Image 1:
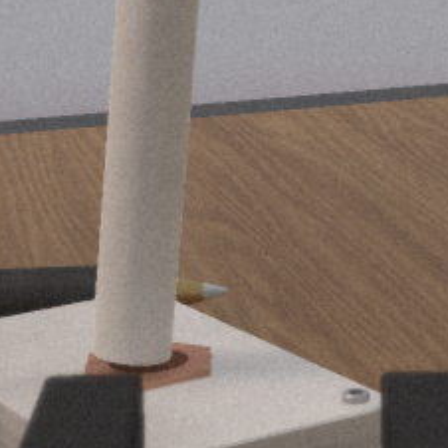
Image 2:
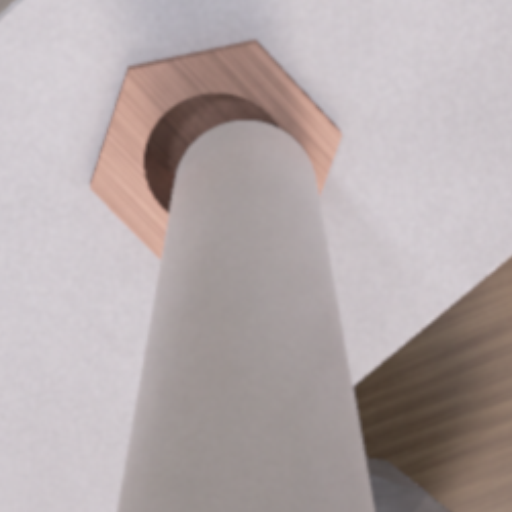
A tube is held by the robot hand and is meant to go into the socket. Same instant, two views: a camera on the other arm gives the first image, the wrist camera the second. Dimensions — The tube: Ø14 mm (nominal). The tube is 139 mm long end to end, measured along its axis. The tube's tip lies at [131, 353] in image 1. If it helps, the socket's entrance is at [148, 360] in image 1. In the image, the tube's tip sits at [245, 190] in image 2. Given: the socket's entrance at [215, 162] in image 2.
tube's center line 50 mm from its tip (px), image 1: [152, 71]
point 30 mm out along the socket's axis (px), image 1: [138, 195]
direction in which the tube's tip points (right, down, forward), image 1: [-0.08, 0.97, 0.21]
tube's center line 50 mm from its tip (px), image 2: [245, 347]
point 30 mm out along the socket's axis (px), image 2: [228, 281]
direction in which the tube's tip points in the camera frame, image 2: [0.00, -0.16, 0.99]
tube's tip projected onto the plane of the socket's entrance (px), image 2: [244, 183]
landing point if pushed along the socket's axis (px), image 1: [132, 365]
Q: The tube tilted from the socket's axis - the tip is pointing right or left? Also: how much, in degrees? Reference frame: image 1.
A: left, 8°
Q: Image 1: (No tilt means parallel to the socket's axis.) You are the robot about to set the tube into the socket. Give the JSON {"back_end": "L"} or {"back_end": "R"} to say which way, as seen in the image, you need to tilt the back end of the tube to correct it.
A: {"back_end": "L"}
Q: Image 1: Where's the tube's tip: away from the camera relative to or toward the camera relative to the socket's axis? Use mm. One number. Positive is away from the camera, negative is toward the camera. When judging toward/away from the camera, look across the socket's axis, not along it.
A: -2
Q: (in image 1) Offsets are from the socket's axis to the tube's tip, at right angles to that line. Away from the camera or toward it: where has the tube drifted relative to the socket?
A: Toward it
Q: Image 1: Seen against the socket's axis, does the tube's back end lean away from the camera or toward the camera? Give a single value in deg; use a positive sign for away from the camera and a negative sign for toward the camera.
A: 1
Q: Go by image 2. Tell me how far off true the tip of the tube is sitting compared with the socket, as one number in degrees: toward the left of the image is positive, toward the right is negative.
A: -2°
